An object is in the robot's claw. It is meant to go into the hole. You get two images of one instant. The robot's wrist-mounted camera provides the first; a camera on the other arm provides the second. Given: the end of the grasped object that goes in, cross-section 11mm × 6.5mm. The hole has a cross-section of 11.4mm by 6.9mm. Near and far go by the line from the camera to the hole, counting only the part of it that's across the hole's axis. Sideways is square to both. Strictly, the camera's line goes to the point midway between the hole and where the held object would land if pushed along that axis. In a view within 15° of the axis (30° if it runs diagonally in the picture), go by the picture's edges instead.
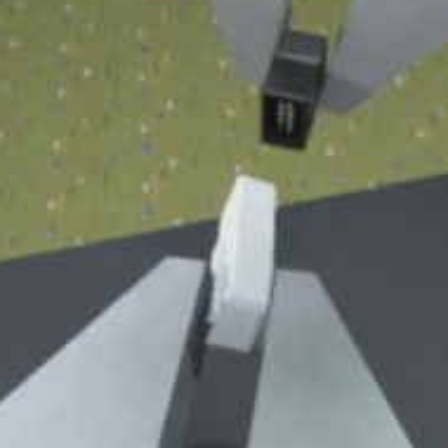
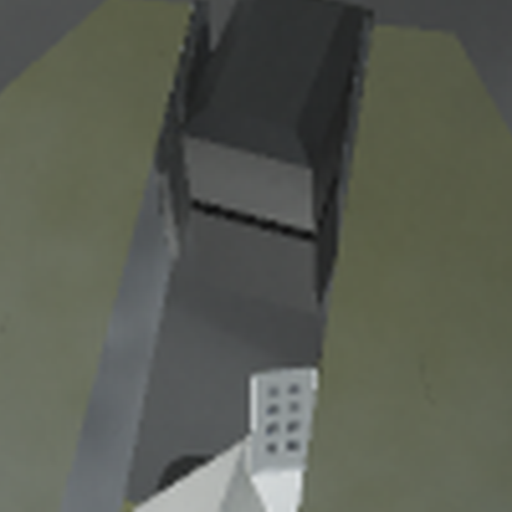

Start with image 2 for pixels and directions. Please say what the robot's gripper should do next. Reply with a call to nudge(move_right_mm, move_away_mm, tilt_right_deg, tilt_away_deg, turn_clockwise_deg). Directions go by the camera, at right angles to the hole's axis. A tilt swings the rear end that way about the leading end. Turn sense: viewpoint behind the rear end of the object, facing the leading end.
nudge(1.7, 4.7, -10, 8, -18)
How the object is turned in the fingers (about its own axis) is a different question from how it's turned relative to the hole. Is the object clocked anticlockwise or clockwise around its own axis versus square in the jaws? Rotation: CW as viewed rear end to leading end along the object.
Clockwise
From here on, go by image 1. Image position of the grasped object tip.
(247, 202)
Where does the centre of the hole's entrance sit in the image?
(282, 122)
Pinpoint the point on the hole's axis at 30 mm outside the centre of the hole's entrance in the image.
(245, 226)
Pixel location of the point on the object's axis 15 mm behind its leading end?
(243, 264)
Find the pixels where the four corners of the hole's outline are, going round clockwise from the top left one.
(266, 96), (300, 103), (298, 147), (266, 141)
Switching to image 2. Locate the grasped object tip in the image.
(283, 418)
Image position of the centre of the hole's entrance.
(288, 226)
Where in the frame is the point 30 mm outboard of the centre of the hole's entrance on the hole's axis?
(298, 376)
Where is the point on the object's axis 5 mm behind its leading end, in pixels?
(293, 443)
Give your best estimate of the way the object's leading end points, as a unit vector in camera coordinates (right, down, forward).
[-0.10, -0.64, -0.76]
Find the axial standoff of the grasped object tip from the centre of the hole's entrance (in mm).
28.8
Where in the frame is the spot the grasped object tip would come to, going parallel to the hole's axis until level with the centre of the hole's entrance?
(270, 279)
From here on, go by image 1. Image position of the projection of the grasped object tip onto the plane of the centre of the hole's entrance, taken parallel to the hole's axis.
(284, 103)
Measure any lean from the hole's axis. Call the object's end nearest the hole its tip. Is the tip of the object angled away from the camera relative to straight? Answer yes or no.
yes
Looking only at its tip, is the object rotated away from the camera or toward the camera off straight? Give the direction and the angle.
Away from the camera, 7°
